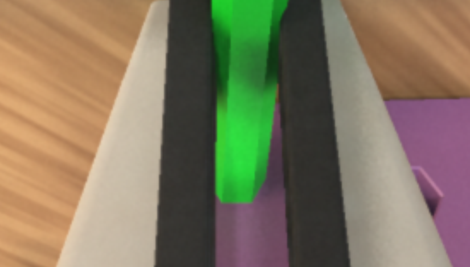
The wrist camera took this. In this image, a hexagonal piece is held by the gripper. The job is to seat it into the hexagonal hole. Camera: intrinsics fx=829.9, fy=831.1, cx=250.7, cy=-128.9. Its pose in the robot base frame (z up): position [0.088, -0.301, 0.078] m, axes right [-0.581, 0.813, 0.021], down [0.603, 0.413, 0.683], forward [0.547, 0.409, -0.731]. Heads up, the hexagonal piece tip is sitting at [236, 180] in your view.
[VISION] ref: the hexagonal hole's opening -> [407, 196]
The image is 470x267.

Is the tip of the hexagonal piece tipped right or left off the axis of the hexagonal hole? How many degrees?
3.4° left

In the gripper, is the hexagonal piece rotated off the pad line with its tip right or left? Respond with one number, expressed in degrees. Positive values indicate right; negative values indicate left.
-3.4

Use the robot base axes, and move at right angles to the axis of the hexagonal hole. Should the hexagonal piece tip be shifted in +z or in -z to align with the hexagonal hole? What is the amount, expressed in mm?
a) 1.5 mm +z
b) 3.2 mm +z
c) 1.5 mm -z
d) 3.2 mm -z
b

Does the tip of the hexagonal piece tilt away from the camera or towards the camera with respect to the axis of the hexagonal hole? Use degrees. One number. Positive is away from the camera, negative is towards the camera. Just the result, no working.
-0.6

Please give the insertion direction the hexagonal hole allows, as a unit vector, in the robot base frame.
[0.81, 0.59, 0.00]

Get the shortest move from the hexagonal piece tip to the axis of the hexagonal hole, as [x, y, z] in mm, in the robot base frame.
[-15.8, 21.6, 3.2]
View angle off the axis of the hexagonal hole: 27.1°
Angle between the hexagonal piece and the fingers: 90.3°
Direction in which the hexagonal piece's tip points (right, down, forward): [-0.05, 0.73, 0.68]

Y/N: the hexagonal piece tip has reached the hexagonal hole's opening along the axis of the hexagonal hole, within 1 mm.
Yes
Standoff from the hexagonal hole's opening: 0.4 mm
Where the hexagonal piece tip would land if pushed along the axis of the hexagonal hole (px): [236, 181]
